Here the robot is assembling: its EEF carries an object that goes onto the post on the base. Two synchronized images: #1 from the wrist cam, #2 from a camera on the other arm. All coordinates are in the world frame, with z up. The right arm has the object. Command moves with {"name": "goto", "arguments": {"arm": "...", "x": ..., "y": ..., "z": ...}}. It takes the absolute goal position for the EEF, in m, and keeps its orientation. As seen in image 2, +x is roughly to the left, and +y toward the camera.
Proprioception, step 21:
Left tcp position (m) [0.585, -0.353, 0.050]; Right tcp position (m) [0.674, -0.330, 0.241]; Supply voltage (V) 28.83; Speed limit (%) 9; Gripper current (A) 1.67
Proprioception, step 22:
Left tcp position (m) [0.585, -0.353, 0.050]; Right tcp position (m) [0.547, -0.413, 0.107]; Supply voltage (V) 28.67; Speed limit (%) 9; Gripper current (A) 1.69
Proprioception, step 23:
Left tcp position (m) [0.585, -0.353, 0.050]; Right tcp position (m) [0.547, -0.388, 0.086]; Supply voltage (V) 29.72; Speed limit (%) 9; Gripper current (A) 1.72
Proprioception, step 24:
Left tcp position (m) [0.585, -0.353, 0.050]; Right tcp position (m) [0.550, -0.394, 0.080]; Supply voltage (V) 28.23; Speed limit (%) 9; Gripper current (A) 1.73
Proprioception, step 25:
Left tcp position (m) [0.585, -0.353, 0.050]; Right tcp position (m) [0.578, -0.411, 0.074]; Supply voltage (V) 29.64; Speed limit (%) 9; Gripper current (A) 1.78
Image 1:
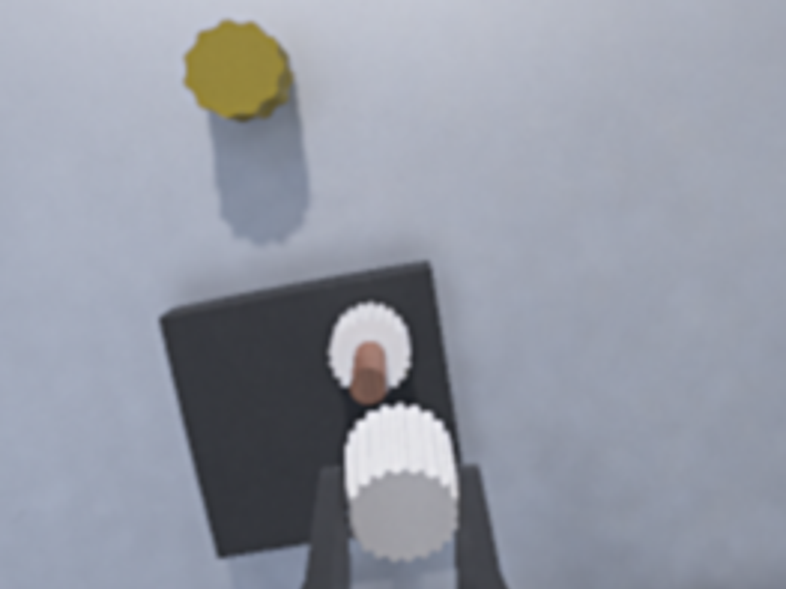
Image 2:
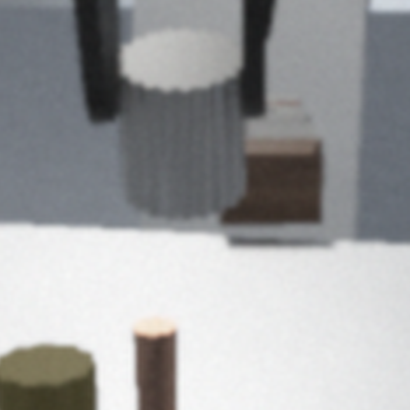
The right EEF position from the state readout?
[0.578, -0.411, 0.074]
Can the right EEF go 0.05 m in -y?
{"name": "goto", "arguments": {"arm": "right", "x": 0.578, "y": -0.461, "z": 0.074}}
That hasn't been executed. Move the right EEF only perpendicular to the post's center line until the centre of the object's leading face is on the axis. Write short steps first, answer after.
Now at [0.578, -0.411, 0.074]
Move by [0.004, -0.005, 0.000]
x: 0.578 + 0.004 = 0.582
y: -0.411 - 0.005 = -0.416
z: 0.074 + 0.000 = 0.074
So: {"name": "goto", "arguments": {"arm": "right", "x": 0.582, "y": -0.416, "z": 0.074}}
